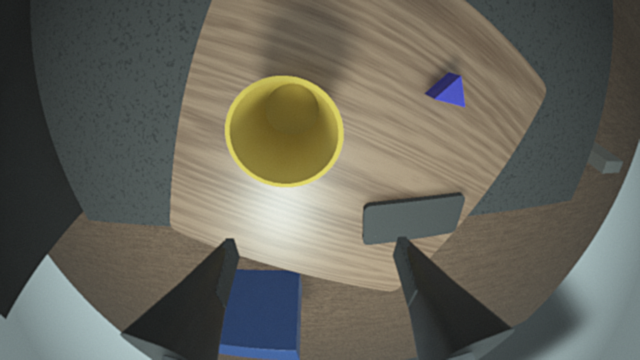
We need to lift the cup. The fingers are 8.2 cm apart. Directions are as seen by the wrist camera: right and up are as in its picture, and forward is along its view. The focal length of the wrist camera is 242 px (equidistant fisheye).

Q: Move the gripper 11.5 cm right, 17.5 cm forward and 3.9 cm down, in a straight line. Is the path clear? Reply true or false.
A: true

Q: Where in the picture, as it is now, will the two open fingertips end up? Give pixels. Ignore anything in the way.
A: [377, 239] and [434, 235]

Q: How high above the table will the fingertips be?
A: 2.7 cm
